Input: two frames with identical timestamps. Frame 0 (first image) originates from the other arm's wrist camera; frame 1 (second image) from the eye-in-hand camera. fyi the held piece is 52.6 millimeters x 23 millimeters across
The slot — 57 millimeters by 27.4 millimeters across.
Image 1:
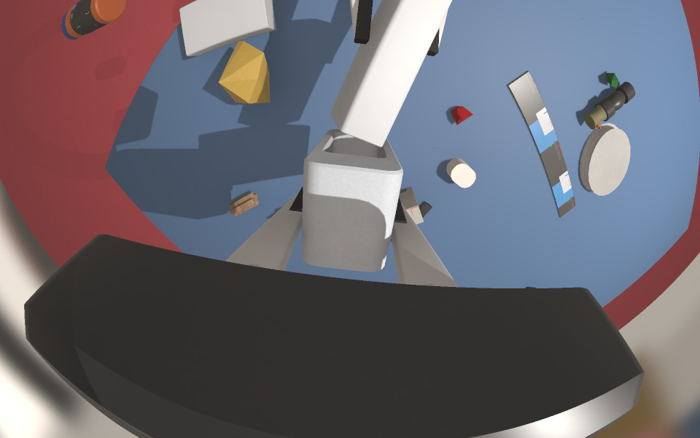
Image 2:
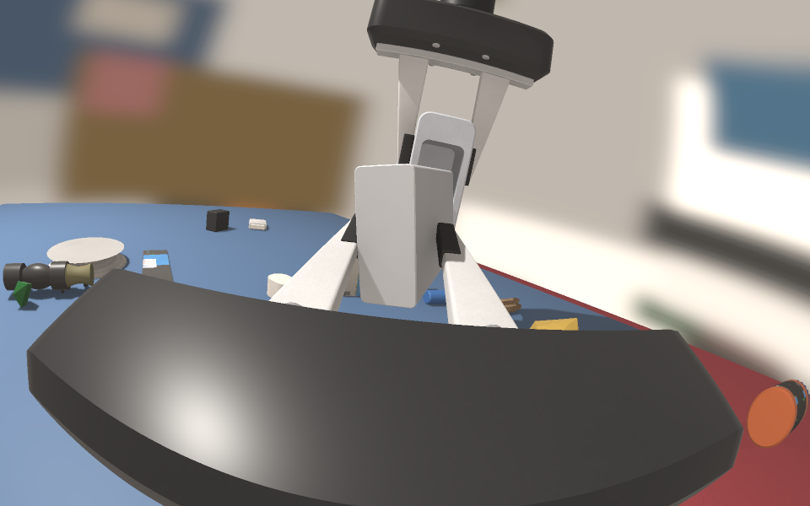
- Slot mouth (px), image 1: x=356, y=142
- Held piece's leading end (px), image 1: x=352, y=128
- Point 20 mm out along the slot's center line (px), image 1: x=360, y=103
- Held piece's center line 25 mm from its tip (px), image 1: x=370, y=88
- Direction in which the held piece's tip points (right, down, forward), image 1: [-0.39, 0.81, 0.43]
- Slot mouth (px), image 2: x=435, y=186
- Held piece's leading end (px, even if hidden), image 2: x=435, y=213
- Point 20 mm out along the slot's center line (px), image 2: x=438, y=189
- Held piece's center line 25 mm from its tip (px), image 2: x=425, y=218
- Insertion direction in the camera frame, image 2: [0.02, -0.29, 0.96]
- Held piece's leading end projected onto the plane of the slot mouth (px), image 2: x=434, y=211
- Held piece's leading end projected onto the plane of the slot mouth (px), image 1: x=351, y=136
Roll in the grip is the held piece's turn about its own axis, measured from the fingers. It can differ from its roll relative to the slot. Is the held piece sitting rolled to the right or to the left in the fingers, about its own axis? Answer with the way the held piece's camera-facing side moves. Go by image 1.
Right
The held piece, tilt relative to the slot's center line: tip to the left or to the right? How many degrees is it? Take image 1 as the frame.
17° left
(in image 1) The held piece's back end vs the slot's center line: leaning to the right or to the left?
Right
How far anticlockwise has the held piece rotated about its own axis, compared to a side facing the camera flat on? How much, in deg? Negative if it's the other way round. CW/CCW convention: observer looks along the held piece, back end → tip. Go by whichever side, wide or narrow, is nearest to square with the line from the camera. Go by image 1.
+14
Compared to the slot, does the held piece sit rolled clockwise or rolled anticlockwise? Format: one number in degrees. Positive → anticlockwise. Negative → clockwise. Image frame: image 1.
+13
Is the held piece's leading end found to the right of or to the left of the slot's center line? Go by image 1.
Left
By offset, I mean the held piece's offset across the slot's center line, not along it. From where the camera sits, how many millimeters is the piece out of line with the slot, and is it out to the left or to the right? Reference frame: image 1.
2.7 mm, to the left
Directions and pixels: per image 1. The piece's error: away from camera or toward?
Away from the camera.
